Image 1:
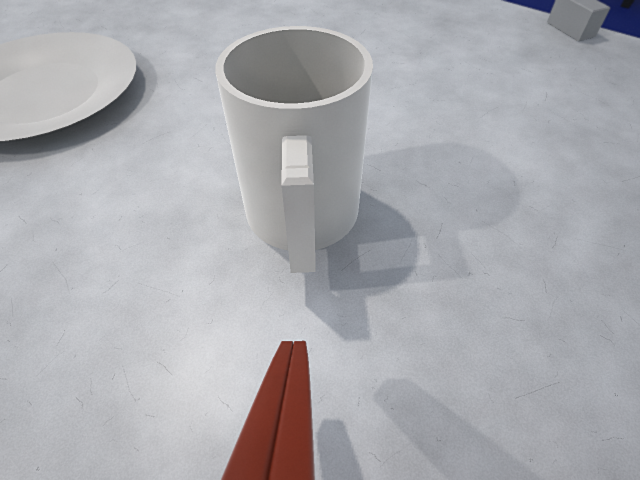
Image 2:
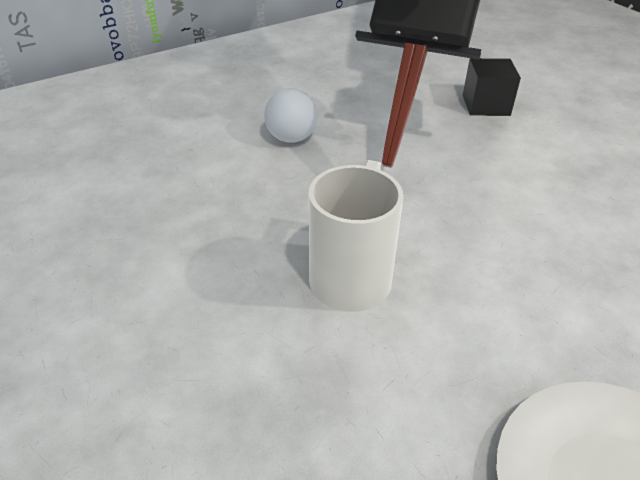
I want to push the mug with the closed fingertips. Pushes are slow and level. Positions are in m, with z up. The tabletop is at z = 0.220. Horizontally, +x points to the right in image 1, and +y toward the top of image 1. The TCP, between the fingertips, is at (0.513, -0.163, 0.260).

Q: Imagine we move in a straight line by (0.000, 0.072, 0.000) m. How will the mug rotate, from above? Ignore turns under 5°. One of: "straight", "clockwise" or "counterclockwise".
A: straight
